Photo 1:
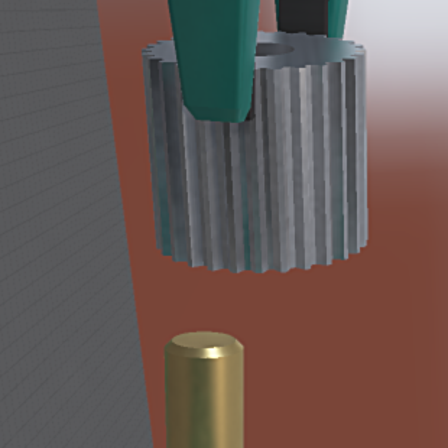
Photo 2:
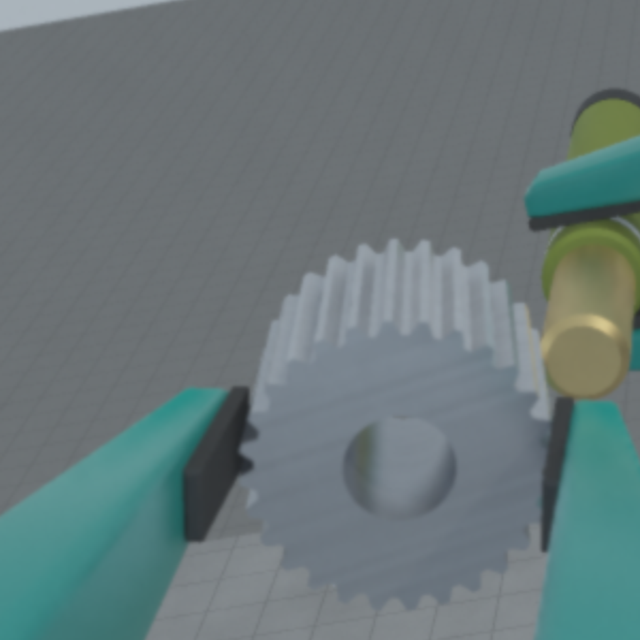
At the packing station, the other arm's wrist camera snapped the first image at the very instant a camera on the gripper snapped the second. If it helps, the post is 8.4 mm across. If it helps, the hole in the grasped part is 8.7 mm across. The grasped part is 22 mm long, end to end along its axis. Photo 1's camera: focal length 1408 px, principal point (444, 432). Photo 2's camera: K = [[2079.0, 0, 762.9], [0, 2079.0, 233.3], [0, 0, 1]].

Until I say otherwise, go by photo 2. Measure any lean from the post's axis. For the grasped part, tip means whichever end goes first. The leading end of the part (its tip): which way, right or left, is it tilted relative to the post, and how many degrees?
Left, 6°
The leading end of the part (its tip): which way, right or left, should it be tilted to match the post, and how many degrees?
Right, 6°
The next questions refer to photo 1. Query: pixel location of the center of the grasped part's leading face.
(262, 239)
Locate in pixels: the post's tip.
(203, 339)
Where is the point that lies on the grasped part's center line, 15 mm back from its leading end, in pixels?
(257, 109)
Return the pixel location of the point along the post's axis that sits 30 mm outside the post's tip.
(200, 51)
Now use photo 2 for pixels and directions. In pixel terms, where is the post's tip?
(583, 360)
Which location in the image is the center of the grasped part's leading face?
(404, 372)
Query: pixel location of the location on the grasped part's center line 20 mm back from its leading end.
(400, 460)
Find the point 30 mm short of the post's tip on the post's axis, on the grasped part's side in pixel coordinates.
(566, 490)
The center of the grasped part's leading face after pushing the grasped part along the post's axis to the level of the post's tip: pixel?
(415, 341)
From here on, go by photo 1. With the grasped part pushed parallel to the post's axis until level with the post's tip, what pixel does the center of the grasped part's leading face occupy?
(262, 309)
